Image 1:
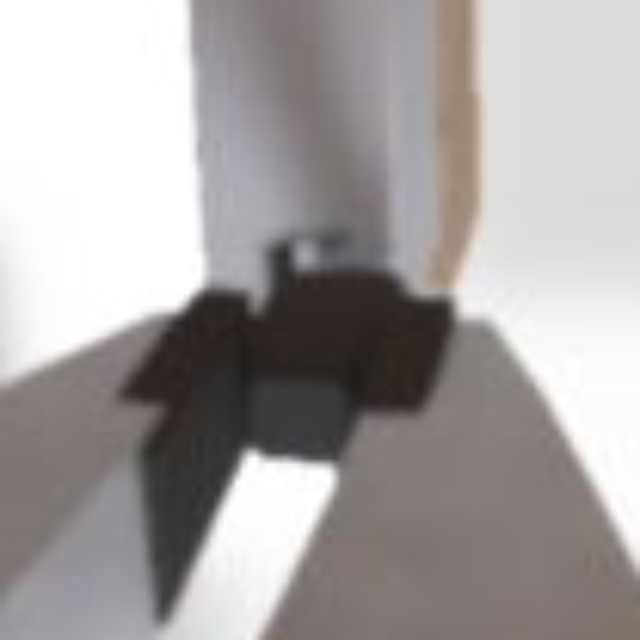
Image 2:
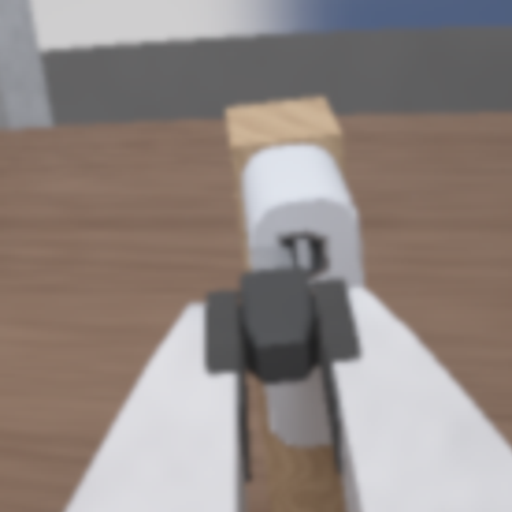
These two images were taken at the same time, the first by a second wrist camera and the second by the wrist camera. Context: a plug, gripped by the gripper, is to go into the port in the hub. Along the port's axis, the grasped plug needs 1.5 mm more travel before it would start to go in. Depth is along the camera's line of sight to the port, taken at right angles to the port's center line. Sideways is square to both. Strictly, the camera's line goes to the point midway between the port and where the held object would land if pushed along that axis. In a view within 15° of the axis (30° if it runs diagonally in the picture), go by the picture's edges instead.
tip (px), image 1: (361,280)
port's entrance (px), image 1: (304,275)
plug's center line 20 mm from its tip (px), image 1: (328,357)
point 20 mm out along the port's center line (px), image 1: (258,356)
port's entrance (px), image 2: (303,256)
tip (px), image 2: (272,264)
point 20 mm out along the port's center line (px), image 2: (316,304)
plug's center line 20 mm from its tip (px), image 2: (278,318)
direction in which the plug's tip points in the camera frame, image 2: [0.04, -0.46, 0.89]
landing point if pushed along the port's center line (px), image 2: (271,261)
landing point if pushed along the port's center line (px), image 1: (364,275)
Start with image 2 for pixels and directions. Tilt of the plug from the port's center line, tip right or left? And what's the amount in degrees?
2 degrees right
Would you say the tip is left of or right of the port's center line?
left
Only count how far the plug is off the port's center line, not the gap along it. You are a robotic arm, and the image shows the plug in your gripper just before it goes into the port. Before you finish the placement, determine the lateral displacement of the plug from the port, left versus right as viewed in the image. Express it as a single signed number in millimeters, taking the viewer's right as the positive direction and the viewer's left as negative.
-6.1 mm
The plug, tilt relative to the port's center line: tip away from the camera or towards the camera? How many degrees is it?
2 degrees towards
